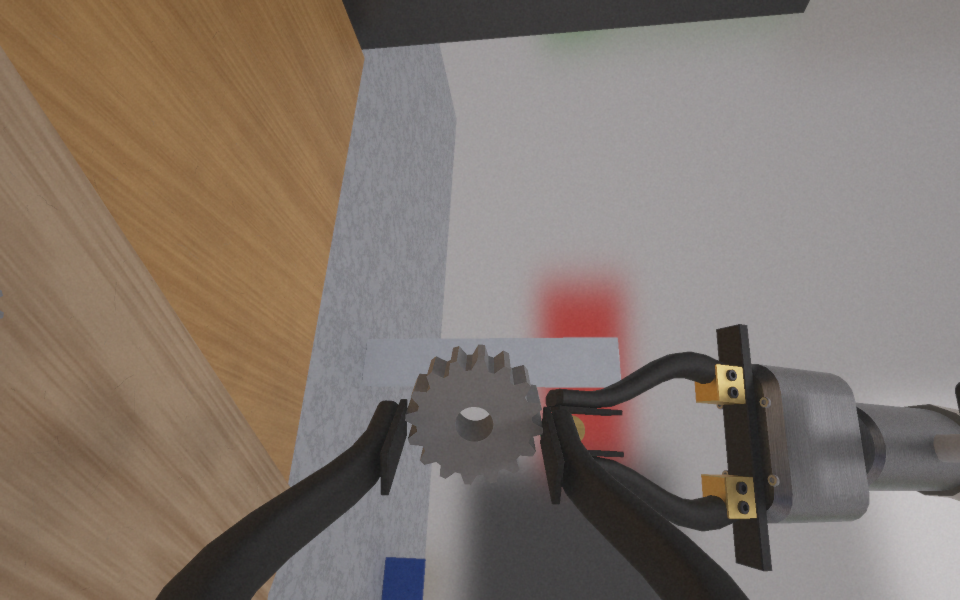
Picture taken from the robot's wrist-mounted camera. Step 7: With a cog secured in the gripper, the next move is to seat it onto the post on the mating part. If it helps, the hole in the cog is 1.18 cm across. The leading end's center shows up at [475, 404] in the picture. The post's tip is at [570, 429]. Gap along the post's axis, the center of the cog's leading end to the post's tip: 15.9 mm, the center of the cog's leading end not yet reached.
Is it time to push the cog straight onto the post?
Not yet. Swing the cog's back end 2.1° left and 30.2° toward the top of the picture, pivoting on its leading end. Move the cog 33.0 mm right and 8.0 mm toward the bottom of the picture. Then guide it straight on.

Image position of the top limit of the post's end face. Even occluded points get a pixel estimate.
[569, 415]

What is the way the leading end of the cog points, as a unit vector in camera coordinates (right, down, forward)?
[0.01, -0.25, 0.97]

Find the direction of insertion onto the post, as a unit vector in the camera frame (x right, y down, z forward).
[0.06, 0.27, 0.96]

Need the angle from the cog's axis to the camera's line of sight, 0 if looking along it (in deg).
26.7

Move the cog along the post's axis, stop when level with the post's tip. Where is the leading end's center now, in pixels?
[478, 407]
